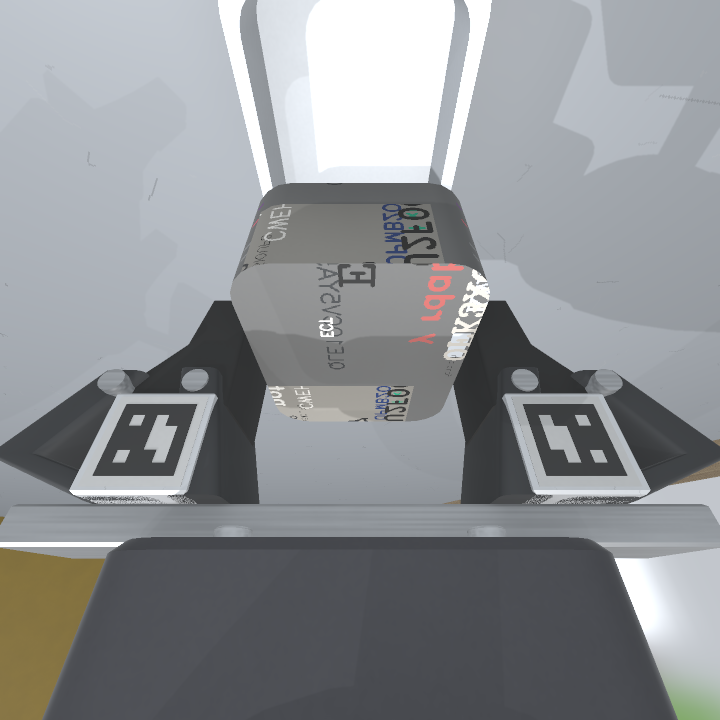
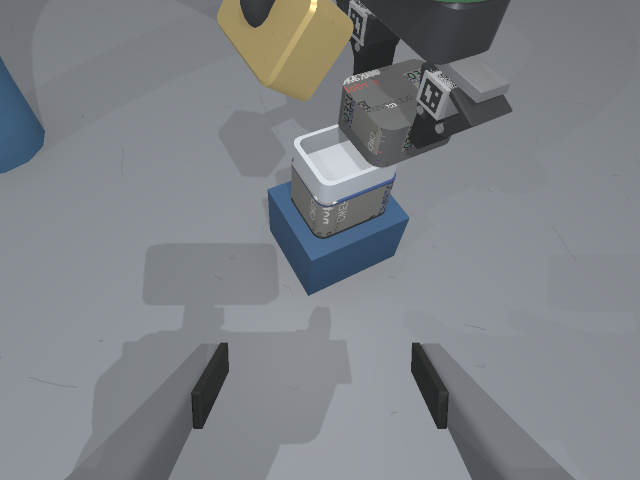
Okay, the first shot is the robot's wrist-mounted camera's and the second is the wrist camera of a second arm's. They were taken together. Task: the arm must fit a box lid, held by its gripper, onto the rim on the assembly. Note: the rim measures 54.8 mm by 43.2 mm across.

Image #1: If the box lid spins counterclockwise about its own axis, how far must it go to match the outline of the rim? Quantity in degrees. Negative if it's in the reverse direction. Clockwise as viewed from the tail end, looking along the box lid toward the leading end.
0

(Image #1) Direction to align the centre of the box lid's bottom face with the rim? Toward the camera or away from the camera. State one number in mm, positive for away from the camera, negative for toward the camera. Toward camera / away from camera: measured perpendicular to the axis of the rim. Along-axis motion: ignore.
-35

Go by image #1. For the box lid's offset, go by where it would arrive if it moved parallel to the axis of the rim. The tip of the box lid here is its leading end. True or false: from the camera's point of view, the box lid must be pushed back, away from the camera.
False

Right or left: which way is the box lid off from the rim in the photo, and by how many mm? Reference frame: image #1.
Right, 1 mm

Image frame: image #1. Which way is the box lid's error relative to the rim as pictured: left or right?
Right
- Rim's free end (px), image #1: (356, 158)
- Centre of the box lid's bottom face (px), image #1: (359, 288)
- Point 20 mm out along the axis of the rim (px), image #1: (355, 208)
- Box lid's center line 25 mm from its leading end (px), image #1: (359, 355)
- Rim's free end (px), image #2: (346, 148)
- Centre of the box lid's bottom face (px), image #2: (393, 130)
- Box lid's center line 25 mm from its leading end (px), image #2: (403, 96)
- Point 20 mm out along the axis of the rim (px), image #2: (351, 122)
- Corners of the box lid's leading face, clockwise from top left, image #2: (332, 119), (409, 95), (455, 140), (374, 171)
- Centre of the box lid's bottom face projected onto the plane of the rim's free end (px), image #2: (393, 131)
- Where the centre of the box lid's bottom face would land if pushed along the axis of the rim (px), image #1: (359, 286)
